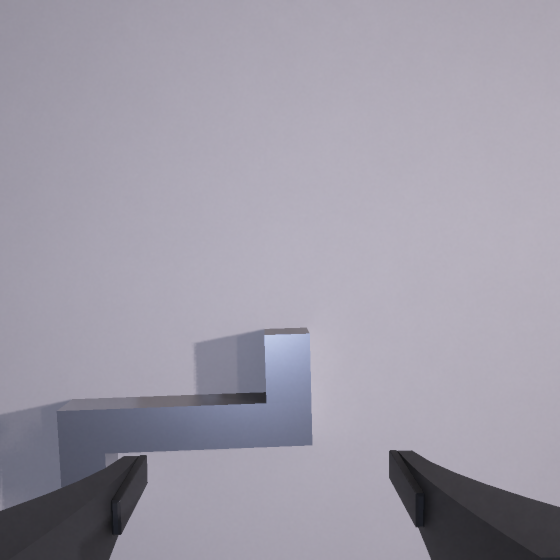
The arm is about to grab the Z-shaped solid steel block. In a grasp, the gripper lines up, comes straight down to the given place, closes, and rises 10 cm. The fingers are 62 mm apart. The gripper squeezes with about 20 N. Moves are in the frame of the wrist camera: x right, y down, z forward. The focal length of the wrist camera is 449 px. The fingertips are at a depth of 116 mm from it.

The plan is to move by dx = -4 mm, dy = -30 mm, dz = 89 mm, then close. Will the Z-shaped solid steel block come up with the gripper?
No.
